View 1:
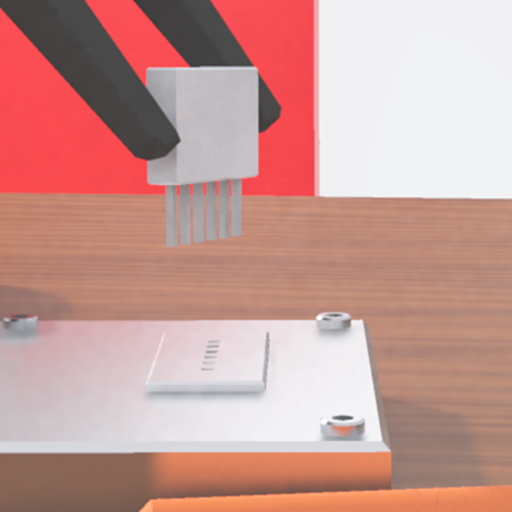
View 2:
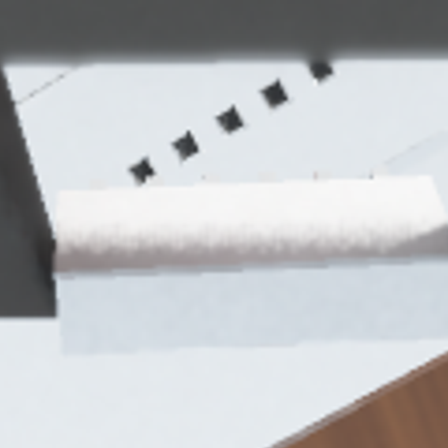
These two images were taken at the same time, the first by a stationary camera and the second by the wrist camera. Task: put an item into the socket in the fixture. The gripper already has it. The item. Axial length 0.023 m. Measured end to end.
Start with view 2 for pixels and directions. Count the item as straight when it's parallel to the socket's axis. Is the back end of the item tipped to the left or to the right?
right

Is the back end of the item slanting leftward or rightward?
It slants rightward.

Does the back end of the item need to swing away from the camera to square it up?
Yes

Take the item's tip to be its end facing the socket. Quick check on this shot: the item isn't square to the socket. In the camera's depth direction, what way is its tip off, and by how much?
Away from the camera, 2°

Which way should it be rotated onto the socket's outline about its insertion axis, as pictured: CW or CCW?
CCW

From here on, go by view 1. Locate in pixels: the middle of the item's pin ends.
(205, 240)

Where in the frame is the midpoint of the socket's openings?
(211, 354)

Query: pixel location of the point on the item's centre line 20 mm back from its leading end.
(204, 92)

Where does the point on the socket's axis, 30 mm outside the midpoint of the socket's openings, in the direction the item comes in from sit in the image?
(208, 136)

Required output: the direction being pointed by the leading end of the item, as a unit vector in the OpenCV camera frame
[0.00, 0.99, 0.12]

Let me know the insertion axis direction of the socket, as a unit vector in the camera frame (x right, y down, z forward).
[0.01, 0.98, 0.19]

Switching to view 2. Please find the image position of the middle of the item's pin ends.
(239, 181)

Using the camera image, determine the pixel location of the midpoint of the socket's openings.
(252, 108)

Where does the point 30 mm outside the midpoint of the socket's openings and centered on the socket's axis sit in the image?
(253, 264)

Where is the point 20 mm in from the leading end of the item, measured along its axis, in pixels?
(257, 287)

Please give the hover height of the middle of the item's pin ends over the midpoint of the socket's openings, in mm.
15.9 mm

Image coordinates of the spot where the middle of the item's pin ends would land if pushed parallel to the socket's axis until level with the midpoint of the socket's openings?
(239, 106)

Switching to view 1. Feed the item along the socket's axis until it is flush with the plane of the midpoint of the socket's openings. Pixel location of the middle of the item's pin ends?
(206, 355)

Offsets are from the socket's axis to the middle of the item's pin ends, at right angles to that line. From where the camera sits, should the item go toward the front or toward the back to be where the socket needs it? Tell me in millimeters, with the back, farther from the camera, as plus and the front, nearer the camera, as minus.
+0.7 mm

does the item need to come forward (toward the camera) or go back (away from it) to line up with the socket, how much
back, 0.7 mm
